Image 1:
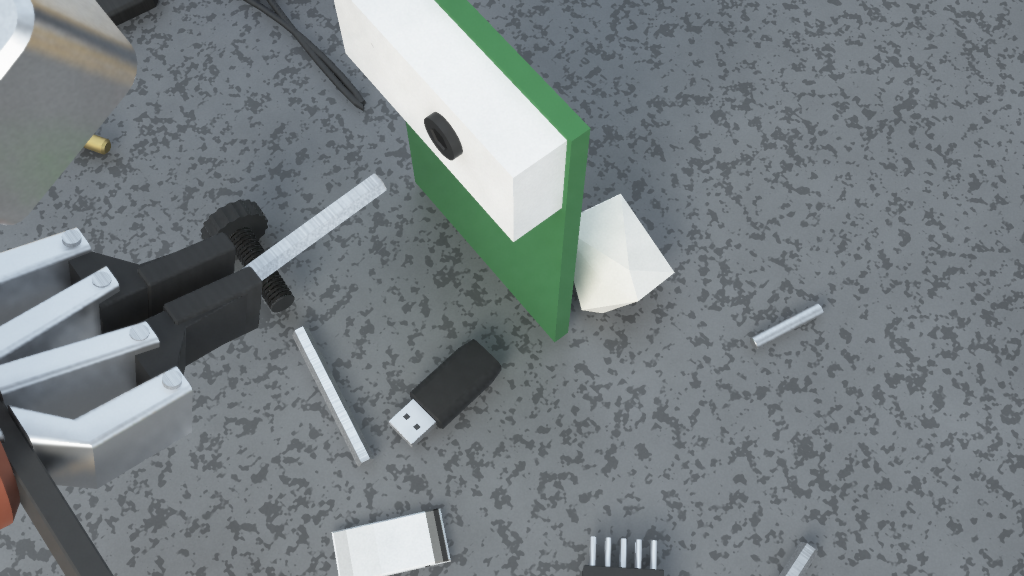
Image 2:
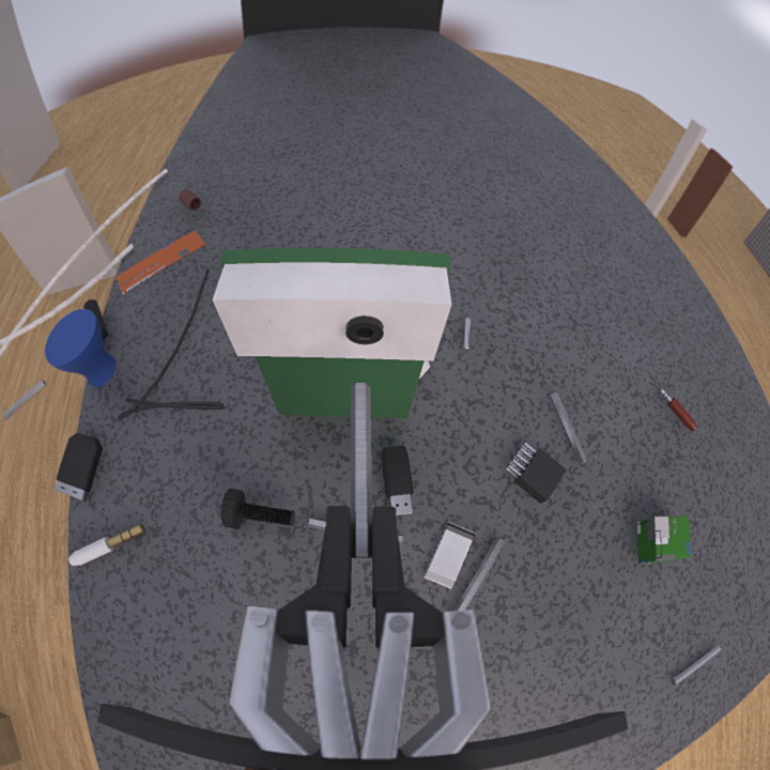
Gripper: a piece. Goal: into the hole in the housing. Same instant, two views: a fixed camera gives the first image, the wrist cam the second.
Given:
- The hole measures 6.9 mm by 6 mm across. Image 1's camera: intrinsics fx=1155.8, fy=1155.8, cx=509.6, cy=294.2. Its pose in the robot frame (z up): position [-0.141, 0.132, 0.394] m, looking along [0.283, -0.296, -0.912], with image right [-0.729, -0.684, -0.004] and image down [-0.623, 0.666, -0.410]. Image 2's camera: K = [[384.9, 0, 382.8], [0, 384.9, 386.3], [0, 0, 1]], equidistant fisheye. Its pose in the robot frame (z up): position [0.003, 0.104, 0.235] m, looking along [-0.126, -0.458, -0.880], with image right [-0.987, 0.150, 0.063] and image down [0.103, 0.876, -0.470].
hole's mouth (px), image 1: [438, 139]
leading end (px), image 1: [380, 181]
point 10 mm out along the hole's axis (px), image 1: [409, 158]
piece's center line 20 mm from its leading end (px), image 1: [321, 224]
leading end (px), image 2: [360, 386]
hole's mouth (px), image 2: [364, 334]
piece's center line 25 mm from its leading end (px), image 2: [361, 456]
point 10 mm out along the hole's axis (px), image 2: [363, 357]
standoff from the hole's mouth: 20 mm
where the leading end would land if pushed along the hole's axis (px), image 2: [362, 338]
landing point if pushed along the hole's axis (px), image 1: [437, 143]
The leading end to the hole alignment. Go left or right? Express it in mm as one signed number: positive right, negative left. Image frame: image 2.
+1
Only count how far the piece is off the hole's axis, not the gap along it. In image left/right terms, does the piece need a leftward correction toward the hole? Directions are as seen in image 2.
No
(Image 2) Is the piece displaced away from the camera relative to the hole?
Yes
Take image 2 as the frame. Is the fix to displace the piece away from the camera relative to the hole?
No
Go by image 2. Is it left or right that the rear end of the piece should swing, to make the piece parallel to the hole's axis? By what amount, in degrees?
1 degree left
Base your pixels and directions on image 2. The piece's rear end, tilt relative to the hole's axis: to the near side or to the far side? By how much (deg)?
2 degrees to the far side
